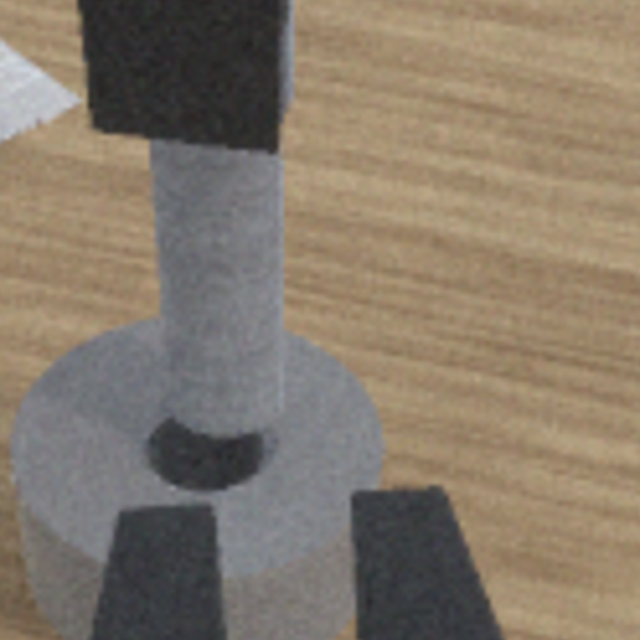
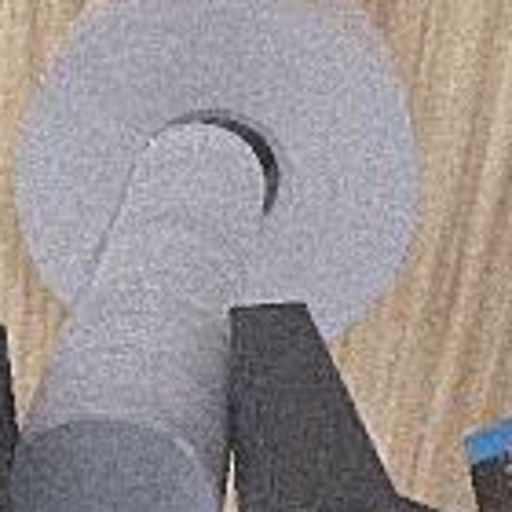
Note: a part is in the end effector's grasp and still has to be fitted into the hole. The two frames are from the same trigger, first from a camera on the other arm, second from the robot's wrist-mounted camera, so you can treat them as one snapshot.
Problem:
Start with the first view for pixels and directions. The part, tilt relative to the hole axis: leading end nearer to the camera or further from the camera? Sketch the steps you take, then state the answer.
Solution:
Leading end at (226, 397)
30 mm back along its center line: (219, 234)
If it were straight, that would be at (225, 242)
The difference has a component of 8.5 px further from the camera
At about 4.53 px/mm, that's 8.5 / 4.53 = 1.9 mm
Its rear end leans asin(1.9 / 30) = 4° that way, so its leading end points nearer to the camera
=> nearer

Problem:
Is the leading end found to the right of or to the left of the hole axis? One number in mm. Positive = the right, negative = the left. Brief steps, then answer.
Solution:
Leading end at (226, 397), hole at (205, 440)
Gap along the axis ≈ 8.2 mm
Pushed straight in, it lands at (226, 435)
Its miss has a component of 20.8 px to the right
Scale that way ≈ 6.36 px/mm
Offset = 20.8 / 6.36 = 3.3 mm
=> +3.3

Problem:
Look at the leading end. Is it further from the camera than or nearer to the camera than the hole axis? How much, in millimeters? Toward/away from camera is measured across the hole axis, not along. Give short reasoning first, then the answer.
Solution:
The first view: leading end at (226, 397), hole at (205, 440)
The second view: leading end at (199, 185), hole at (214, 184)
Let g be the gap along the axis, d the offset away from the first view's camera, and s the offset to the right in the first view
s ≈ 3.3 mm
In the first view it looks 6.5 mm out along the axis: 0.71 g + 0.71 d - 0.01 s = 6.5
In the second view it looks -2.0 mm across the axis (right is positive): -0.95 d - 0.31 s = -2.0
Solving: g = 8.2 mm, d = 1.0 mm
=> further, 1.0 mm
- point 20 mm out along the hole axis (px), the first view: (203, 344)
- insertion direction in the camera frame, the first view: [-0.04, 0.62, 0.78]
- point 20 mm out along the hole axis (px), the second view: (207, 239)
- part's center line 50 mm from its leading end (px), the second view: (149, 365)
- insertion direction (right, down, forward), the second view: [0.08, -0.51, 0.86]
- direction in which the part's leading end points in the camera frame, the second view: [0.13, -0.54, 0.83]
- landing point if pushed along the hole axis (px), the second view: (202, 164)

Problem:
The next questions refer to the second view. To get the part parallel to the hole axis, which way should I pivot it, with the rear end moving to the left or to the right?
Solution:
right

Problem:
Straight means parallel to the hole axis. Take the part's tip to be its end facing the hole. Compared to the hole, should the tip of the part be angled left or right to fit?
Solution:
Left.
